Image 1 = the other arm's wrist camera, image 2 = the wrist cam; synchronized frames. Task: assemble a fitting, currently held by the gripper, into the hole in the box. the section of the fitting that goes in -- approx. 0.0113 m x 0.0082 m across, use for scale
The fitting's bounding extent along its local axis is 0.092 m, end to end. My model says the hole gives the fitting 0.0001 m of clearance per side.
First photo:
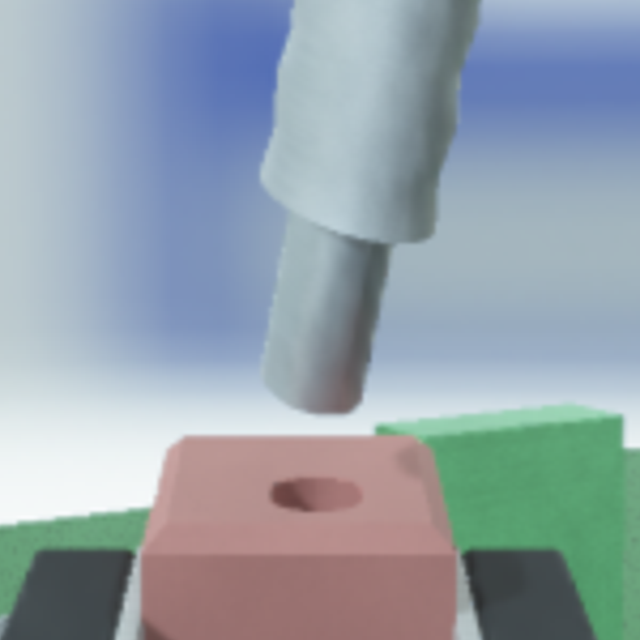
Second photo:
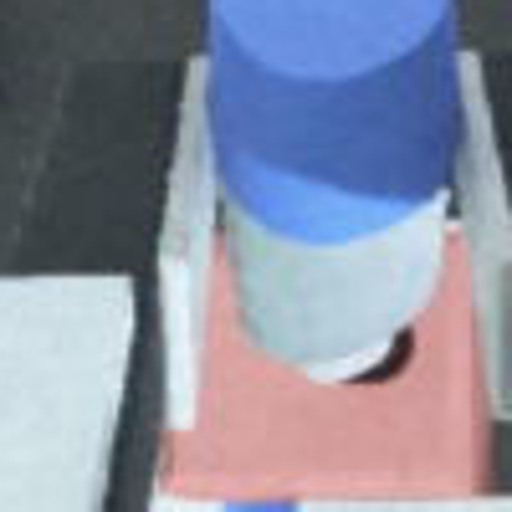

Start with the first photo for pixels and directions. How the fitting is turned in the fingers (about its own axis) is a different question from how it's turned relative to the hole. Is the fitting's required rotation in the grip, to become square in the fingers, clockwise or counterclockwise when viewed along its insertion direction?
Clockwise
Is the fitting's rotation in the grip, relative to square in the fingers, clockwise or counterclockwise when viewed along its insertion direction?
Counterclockwise
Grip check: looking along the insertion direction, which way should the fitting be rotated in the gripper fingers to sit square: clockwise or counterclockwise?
Clockwise
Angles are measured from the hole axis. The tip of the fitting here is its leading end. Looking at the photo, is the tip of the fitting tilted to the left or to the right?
To the left.
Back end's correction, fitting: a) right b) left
b
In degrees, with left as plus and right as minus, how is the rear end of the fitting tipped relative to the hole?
-9.9°
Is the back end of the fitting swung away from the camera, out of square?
No
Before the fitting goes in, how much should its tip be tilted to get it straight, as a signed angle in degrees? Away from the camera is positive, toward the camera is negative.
-10.0°
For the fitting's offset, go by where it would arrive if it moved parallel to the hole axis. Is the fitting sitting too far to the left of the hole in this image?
Yes
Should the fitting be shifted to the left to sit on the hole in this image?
No
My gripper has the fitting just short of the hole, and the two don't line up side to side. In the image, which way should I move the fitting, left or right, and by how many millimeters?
Right, 0.6 mm
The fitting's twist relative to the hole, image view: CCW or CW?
CCW
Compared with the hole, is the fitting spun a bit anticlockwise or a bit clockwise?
anticlockwise
